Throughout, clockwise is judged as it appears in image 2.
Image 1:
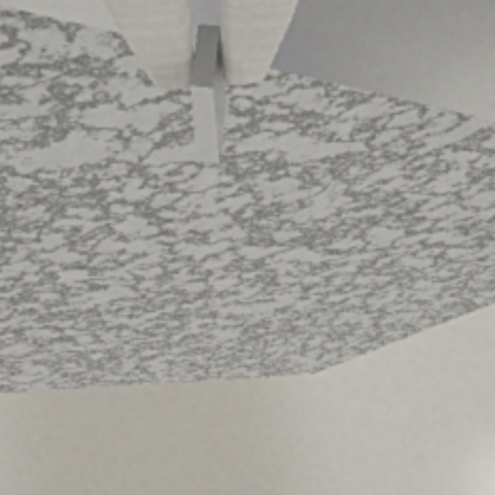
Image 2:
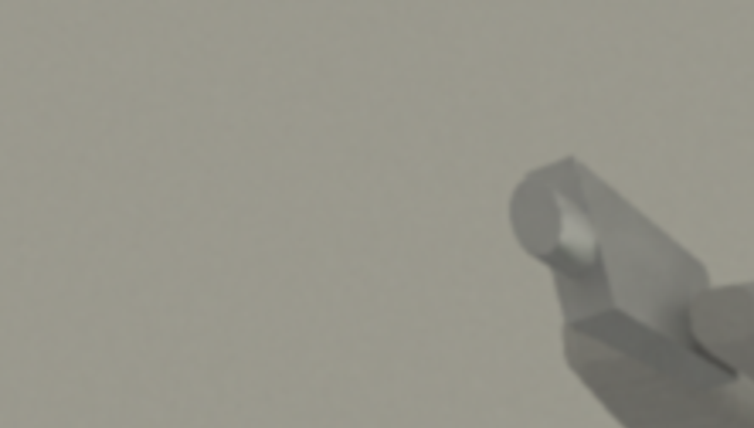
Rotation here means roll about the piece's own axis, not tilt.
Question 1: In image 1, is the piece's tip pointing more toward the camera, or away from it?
away
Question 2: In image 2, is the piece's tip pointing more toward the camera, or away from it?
toward
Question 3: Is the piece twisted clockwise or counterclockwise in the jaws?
counterclockwise
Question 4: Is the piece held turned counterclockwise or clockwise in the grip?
counterclockwise
